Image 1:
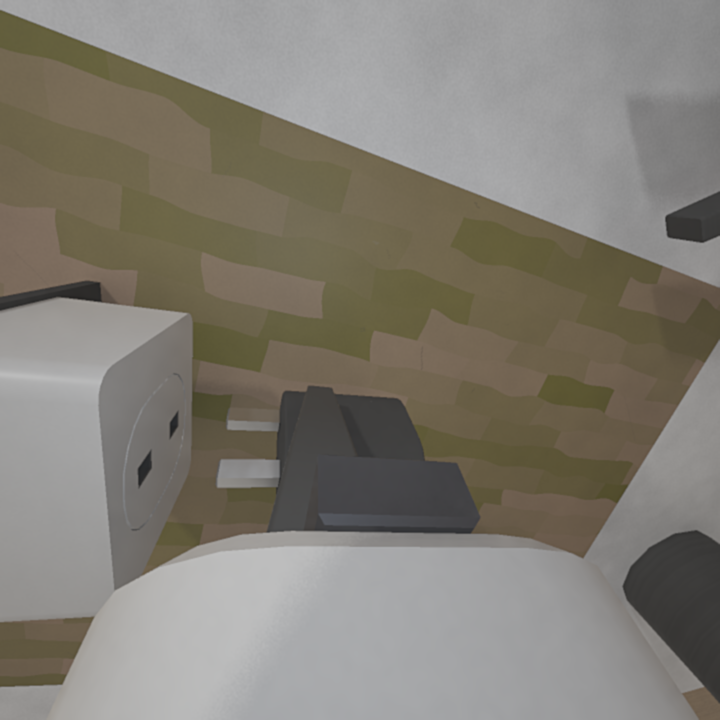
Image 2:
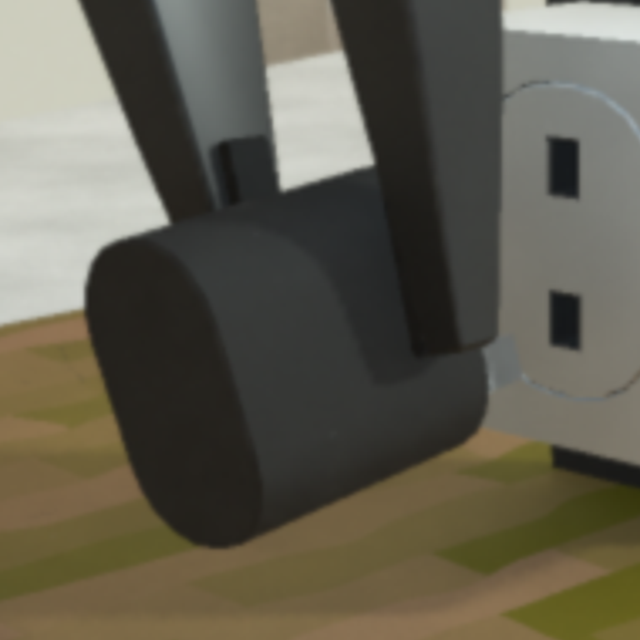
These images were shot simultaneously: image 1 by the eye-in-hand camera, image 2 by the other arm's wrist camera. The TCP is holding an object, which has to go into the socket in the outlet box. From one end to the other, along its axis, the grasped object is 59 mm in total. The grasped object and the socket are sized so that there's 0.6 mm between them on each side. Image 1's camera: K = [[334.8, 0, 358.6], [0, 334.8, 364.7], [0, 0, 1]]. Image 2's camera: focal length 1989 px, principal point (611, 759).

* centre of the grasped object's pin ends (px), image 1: (222, 443)
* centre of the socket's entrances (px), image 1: (161, 444)
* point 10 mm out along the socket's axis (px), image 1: (198, 445)
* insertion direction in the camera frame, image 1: [-0.97, -0.10, -0.22]
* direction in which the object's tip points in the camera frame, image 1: [-0.95, -0.09, -0.29]
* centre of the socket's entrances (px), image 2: (564, 245)
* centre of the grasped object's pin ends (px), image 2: (491, 279)
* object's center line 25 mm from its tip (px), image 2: (365, 326)
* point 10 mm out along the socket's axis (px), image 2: (519, 257)
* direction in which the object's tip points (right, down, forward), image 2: [0.62, -0.41, 0.67]
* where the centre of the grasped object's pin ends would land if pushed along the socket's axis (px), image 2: (563, 259)
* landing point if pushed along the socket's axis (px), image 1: (163, 440)
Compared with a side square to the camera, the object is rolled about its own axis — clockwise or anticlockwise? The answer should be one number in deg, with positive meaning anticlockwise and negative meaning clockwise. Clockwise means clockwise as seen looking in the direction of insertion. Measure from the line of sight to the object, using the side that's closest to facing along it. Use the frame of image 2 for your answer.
-9
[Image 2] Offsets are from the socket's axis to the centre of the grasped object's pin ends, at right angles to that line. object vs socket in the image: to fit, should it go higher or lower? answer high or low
high
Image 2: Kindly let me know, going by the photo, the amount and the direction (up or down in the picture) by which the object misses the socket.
Down, 1.8 mm
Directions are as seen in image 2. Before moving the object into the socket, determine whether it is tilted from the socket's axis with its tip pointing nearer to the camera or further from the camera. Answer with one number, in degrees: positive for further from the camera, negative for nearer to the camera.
-2
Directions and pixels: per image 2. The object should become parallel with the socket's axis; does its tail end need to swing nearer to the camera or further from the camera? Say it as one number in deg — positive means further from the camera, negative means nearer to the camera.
-2
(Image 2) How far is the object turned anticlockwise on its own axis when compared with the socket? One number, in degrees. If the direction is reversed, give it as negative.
+14
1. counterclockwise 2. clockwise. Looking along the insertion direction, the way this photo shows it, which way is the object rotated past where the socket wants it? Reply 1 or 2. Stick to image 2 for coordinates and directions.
1
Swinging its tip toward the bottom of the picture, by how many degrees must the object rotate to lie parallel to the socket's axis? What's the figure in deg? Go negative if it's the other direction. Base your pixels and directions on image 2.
+3
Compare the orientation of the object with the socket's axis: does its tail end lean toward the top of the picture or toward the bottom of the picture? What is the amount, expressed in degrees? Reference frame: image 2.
3° down
